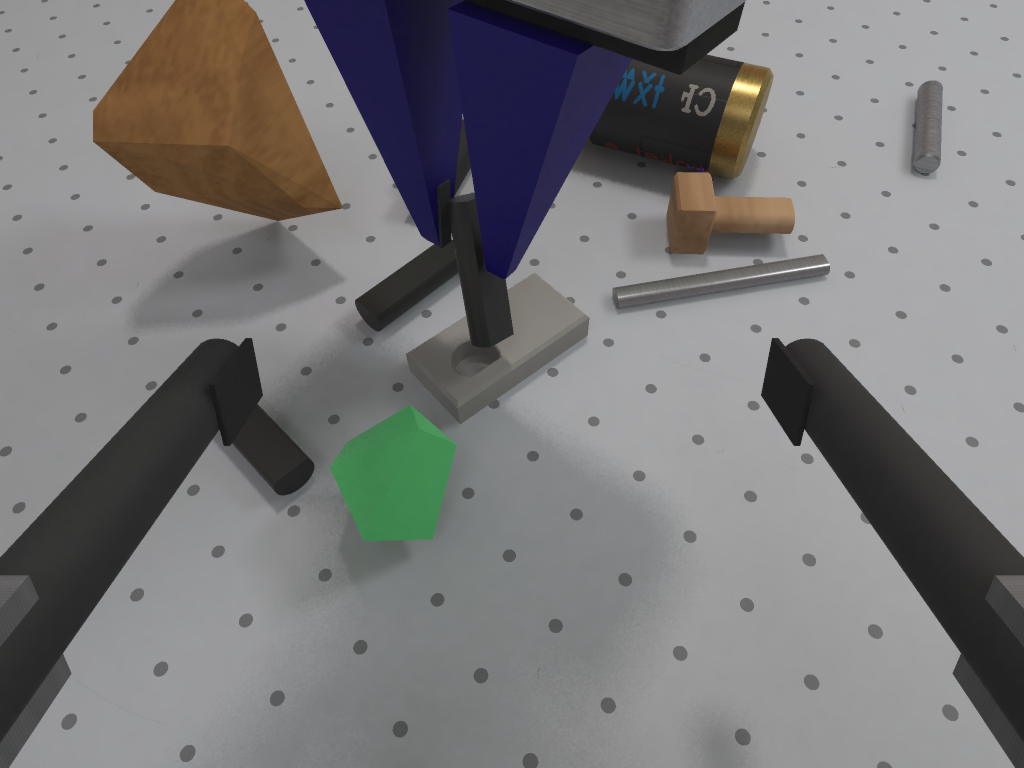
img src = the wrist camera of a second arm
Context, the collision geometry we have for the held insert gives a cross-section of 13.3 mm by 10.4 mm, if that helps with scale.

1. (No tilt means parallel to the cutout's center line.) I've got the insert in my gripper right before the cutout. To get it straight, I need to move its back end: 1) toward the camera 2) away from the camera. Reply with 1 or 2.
1
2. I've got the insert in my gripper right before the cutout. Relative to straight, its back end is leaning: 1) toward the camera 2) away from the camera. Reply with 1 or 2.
2
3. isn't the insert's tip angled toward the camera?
yes
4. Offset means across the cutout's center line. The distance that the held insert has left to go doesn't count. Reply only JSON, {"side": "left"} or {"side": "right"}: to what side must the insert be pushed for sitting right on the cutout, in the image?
{"side": "left"}
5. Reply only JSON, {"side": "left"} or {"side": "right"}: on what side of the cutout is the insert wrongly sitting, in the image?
{"side": "right"}
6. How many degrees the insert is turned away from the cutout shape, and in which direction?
14° counterclockwise
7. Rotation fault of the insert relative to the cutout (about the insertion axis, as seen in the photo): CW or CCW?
CCW
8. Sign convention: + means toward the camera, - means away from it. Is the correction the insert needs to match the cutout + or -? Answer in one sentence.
The correction is -.
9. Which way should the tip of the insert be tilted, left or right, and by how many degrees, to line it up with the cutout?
Left, 4 degrees
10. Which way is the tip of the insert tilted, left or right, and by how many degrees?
Right, 4 degrees
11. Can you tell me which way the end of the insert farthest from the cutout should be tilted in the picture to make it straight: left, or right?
Right
